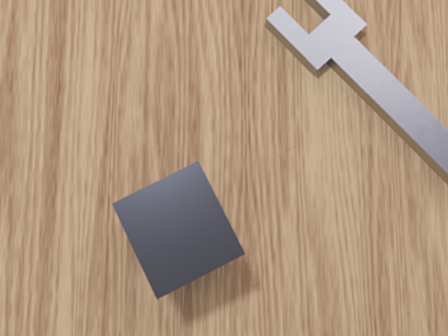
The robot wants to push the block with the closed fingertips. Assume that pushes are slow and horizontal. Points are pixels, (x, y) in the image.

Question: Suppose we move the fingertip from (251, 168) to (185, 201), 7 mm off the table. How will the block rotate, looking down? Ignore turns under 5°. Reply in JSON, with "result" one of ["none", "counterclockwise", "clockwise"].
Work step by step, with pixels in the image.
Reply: In the image, it goes mostly left.
The center of mass is at (181, 228).
The push's line passes above the center of mass.
Pushing left, above the center of mass, turns it counterclockwise.
Answer: {"result": "counterclockwise"}
